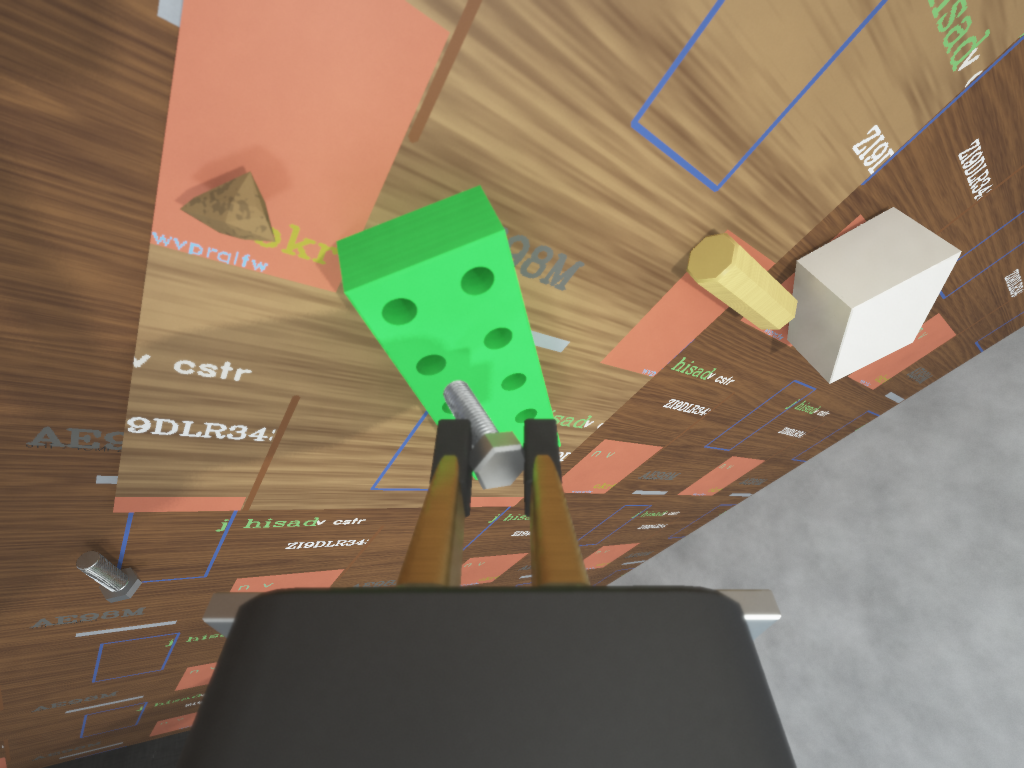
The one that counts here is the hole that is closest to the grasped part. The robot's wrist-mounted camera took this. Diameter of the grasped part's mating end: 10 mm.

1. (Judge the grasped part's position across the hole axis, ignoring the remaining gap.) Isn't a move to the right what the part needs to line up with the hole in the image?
No

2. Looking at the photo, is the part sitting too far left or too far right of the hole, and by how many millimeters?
Too far right, 6 mm

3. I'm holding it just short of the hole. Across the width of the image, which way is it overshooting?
To the right.

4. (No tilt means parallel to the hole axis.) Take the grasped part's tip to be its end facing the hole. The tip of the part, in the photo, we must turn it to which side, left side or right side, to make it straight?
right

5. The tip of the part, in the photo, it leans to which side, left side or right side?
left

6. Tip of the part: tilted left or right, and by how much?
Left by 8.0°

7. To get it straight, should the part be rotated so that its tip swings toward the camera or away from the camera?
Toward the camera

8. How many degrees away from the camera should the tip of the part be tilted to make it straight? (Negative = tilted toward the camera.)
-15.4°

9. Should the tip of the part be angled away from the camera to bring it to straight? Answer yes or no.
no
